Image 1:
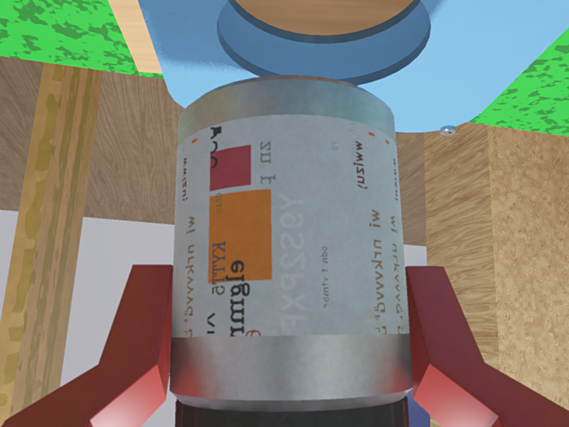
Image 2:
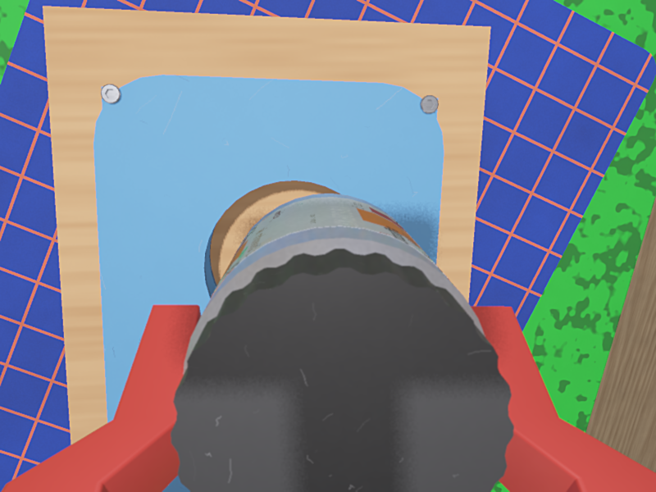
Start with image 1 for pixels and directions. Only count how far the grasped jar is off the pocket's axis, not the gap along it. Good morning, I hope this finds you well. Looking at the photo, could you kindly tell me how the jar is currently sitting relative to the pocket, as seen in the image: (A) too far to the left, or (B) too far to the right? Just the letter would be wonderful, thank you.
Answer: A
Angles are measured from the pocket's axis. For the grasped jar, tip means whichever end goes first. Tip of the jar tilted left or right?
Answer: Left
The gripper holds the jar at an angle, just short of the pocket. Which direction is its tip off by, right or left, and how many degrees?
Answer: Left, 3 degrees
